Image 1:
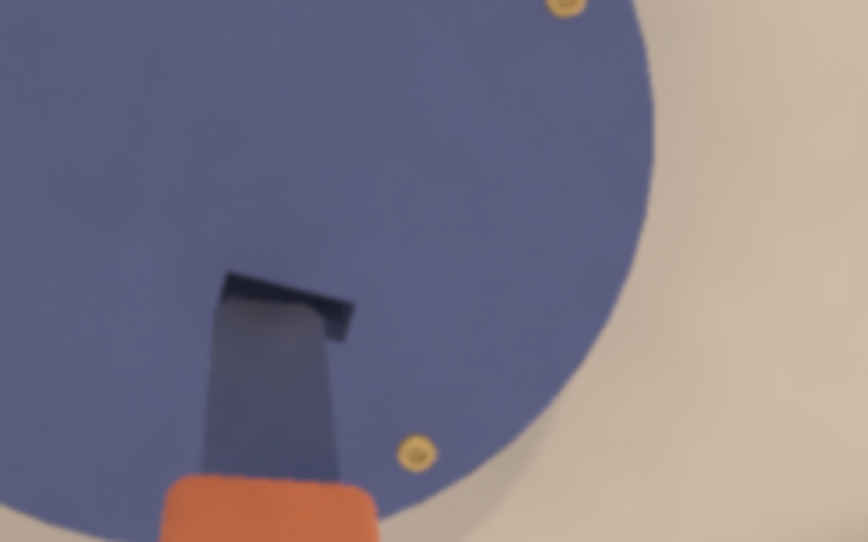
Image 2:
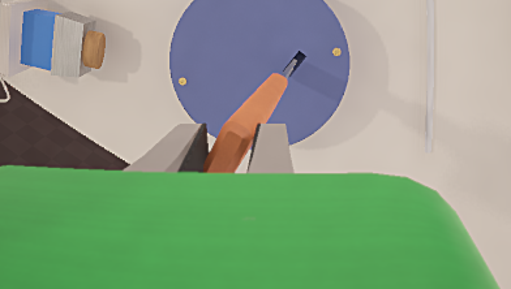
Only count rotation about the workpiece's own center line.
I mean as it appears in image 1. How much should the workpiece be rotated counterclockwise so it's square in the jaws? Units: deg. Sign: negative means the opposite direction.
28.4
